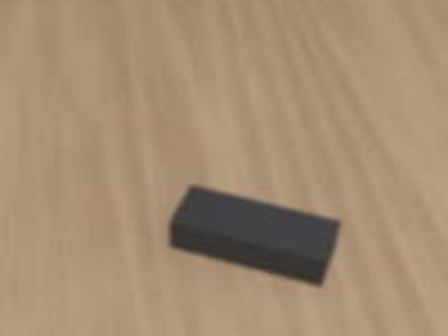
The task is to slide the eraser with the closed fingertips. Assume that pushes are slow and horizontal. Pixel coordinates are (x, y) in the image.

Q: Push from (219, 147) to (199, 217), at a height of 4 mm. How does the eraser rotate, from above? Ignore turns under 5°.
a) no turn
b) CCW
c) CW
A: b
